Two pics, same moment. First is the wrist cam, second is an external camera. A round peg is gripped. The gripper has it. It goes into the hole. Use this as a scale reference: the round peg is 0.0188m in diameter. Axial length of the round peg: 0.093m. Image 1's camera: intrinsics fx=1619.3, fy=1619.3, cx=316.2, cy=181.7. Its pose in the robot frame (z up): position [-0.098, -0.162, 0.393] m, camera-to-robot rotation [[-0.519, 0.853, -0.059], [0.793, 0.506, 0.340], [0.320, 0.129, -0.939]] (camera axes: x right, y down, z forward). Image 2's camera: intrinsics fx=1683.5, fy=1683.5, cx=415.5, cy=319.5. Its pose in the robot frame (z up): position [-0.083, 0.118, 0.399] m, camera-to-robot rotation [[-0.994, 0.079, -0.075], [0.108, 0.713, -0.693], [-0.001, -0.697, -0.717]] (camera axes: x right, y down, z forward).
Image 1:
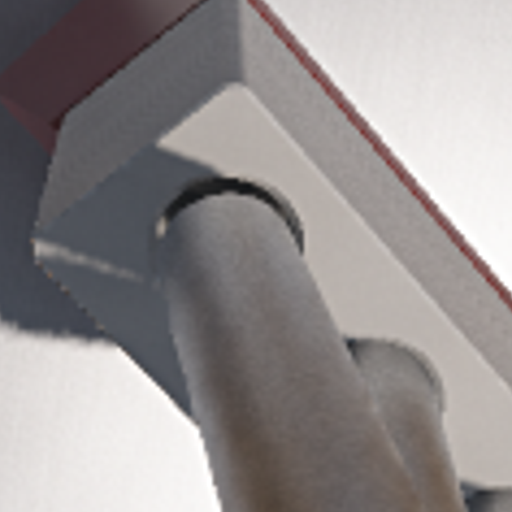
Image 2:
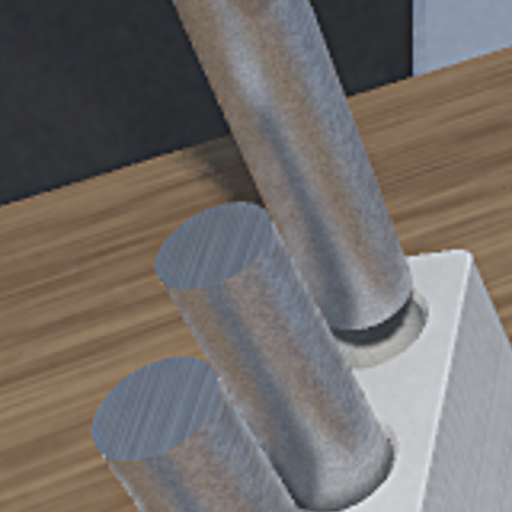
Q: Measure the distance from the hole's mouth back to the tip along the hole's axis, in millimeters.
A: 8.2
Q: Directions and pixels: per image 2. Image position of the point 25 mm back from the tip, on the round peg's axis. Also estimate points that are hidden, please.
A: (320, 191)
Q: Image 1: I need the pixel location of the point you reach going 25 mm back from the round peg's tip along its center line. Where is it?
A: (257, 343)
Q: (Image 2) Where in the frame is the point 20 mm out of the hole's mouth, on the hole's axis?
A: (331, 245)
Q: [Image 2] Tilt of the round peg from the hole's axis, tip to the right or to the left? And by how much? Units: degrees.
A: 3 degrees left
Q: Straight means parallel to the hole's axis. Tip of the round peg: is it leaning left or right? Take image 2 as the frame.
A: Left.
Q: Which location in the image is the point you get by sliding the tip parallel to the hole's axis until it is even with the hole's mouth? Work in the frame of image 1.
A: (225, 236)
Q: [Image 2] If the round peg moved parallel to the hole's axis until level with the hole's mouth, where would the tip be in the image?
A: (377, 320)
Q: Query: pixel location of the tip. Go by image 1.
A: (225, 259)
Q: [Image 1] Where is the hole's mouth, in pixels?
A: (225, 245)
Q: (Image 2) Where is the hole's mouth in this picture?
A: (371, 325)
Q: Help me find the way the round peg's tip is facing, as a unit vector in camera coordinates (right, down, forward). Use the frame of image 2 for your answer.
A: [0.25, 0.64, 0.73]
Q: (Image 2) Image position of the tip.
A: (361, 288)
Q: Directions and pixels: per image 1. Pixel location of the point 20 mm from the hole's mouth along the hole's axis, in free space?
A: (226, 307)
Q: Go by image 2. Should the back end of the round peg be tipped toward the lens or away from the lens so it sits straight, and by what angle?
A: Away from the lens, 8°
